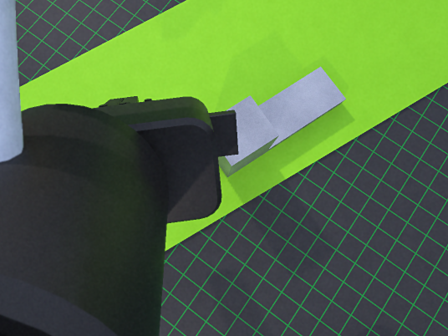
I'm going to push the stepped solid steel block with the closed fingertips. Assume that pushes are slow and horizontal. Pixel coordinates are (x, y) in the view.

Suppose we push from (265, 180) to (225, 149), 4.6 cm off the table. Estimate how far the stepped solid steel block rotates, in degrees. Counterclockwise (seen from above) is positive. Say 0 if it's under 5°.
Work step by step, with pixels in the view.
In the view, it goes mostly left.
The center of mass is at (255, 130). Projected to the push's height, it's at (260, 119).
The push's line passes below the center of mass.
Pushing left, below the center of mass, turns it clockwise.
Answer: -21
